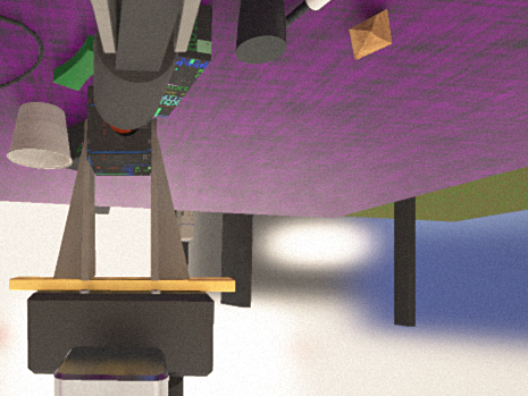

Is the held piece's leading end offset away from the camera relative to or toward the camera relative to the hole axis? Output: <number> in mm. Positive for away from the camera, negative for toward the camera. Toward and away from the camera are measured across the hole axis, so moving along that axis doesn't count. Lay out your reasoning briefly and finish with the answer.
Tip at [122, 119], hole at [126, 122]
Gap along the axis ≈ 22.8 mm
Pushed straight in, it lands at [125, 137]
Its miss has a component of 14.8 px toward the camera
Scale that way ≈ 2.2 px/mm
Offset = 14.8 / 2.2 = 6.7 mm
=> -6.7
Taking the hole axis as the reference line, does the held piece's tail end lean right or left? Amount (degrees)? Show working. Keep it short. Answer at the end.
Tip at [122, 119]
50 mm back along its center line: [135, 52]
If it were straight, that would be at [112, 52]
The difference has a component of 22.7 px right
At about 3.69 px/mm, that's 22.7 / 3.69 = 6.2 mm
Its tail end leans asin(6.2 / 50) = 7° that way, so its tip points left
=> 7° right
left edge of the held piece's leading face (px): [108, 120]
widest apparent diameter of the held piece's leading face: 28 px
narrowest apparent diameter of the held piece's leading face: 27 px
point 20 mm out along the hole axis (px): [123, 104]
